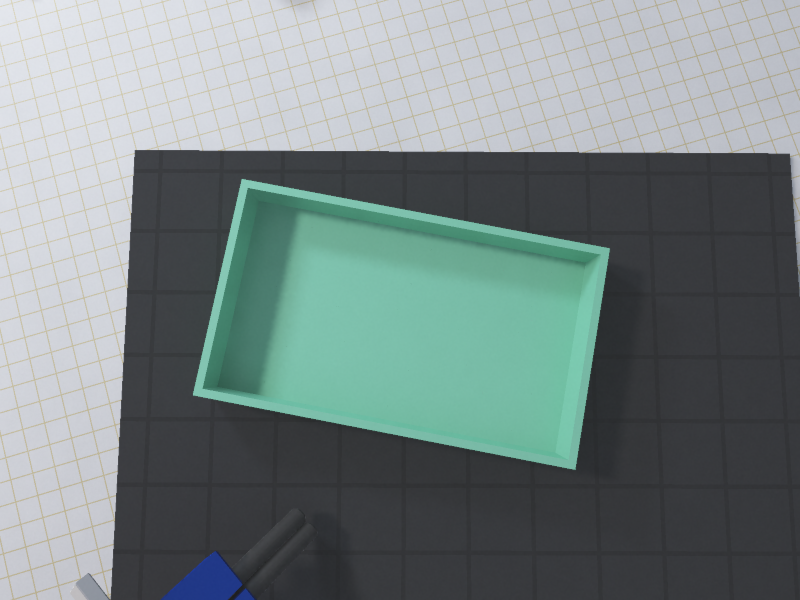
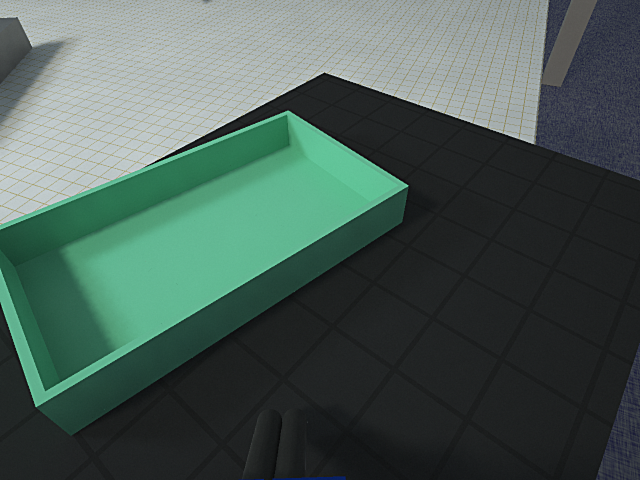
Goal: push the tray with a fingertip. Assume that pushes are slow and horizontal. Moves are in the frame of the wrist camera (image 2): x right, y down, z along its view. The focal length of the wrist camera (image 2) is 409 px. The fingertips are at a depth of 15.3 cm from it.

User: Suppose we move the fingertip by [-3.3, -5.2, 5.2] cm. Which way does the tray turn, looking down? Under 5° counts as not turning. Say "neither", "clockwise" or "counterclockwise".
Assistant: neither
